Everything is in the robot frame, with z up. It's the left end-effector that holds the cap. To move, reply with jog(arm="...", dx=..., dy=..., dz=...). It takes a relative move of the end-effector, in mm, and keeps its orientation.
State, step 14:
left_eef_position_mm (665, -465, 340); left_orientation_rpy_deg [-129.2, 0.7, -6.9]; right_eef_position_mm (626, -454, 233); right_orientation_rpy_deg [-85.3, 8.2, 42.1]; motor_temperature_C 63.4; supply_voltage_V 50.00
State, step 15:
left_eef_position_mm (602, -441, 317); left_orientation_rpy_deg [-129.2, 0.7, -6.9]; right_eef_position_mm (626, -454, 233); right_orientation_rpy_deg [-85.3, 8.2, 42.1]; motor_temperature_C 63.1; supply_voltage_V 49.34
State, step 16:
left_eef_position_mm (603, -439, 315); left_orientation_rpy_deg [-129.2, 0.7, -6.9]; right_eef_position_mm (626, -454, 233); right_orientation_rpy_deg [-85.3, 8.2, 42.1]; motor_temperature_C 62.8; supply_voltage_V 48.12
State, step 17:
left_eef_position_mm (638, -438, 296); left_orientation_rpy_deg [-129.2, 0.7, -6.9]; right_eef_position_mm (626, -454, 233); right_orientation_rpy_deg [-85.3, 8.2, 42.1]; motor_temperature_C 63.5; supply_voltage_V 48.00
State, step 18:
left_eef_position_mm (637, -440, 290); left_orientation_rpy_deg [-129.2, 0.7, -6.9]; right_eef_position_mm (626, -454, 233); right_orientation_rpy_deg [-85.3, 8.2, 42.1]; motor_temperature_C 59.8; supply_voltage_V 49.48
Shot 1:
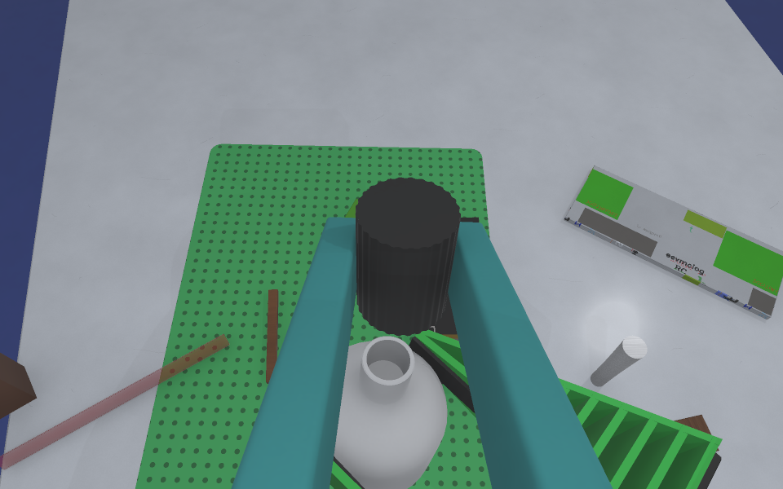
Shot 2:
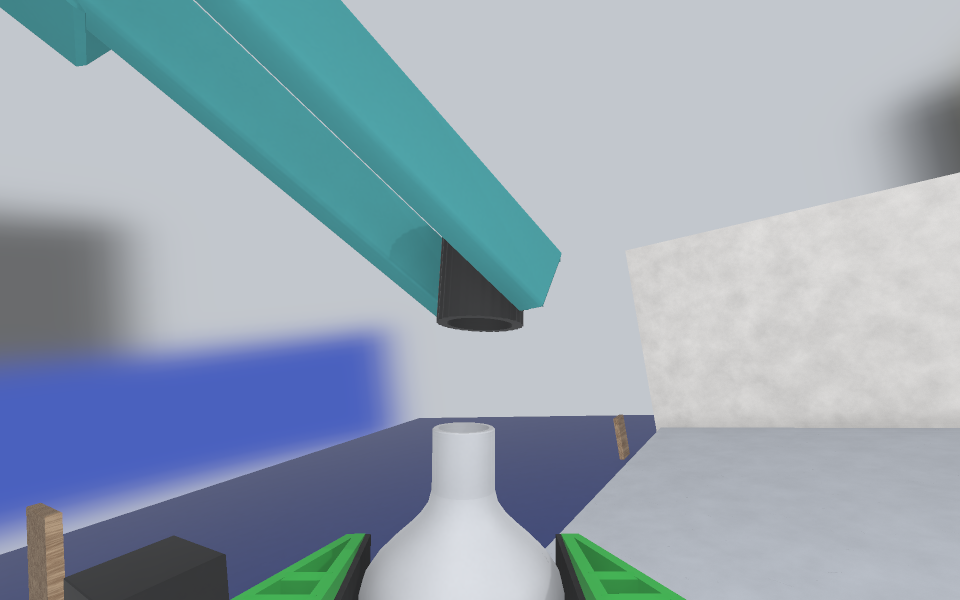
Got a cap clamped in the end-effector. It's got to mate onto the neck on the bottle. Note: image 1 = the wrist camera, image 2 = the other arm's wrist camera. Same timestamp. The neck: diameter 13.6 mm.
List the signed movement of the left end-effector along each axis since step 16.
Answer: (34, -1, -25)
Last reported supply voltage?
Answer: 49.48 V
